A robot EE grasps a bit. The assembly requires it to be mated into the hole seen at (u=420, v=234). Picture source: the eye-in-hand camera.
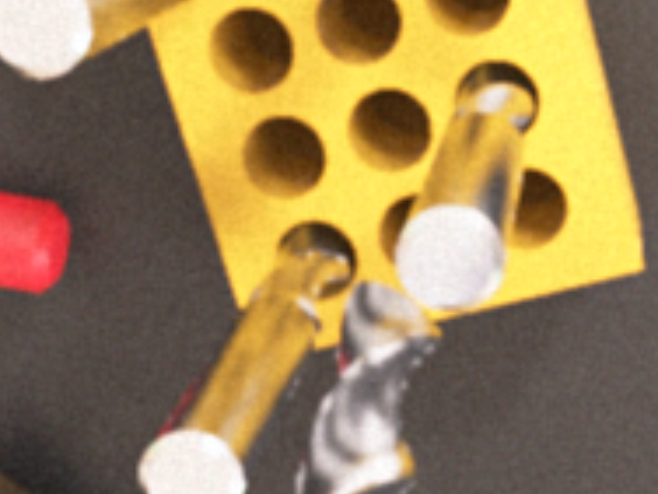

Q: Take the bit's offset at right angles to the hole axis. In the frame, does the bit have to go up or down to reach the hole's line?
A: It has to go down in the frame.
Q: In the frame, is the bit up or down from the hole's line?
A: It's up from the line in the frame.
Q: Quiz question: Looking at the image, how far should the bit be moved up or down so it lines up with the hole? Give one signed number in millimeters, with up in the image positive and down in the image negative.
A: -10.2 mm
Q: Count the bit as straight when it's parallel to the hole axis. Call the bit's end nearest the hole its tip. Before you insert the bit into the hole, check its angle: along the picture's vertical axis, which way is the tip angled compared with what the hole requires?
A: Up
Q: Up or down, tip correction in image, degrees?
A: Down 9.8°
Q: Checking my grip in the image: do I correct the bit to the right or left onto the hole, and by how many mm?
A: Left, 4.3 mm
